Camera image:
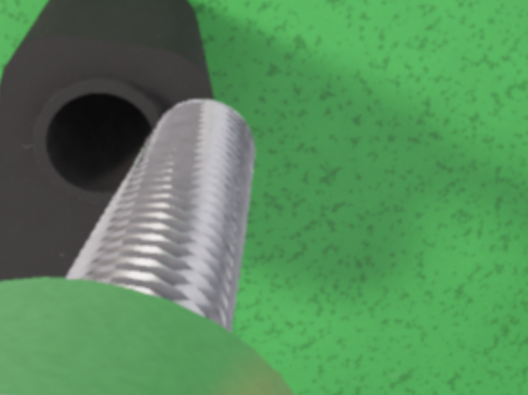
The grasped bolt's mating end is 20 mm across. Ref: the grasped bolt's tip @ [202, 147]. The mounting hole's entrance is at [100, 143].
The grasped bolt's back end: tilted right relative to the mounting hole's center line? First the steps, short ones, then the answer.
Tip at [202, 147]
50 mm back along its center line: [163, 263]
If it were straight, that would be at [220, 290]
The difference has a component of 59.0 px left
At about 7.77 px/mm, that's 59.0 / 7.77 = 7.6 mm
Its back end leans asin(7.6 / 50) = 9° that way, so its tip points right
Answer: no

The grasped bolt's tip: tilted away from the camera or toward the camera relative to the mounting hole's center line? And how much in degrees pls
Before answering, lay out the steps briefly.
If it were straight, the grasped bolt would be seen about 23° from end-on
It's seen about 19° from end-on
Its back end leans 23 - 19 = 4° toward the camera, so its tip points away from the camera
Answer: away, 4°

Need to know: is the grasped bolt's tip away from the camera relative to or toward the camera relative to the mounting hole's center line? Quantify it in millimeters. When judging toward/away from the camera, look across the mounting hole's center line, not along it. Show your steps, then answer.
Tip at [202, 147], mounting hole at [100, 143]
Gap along the axis ≈ 3.9 mm
Pushed straight in, it lands at [201, 139]
Its miss has a component of 6.2 px toward the camera
Scale that way ≈ 4.79 px/mm
Offset = 6.2 / 4.79 = 1.3 mm
Answer: toward, 1.3 mm

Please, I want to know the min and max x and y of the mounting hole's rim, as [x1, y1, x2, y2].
[45, 92, 154, 192]

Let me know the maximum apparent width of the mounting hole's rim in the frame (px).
109 px

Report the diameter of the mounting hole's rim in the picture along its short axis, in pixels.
99 px

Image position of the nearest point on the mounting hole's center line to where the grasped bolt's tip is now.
[98, 151]
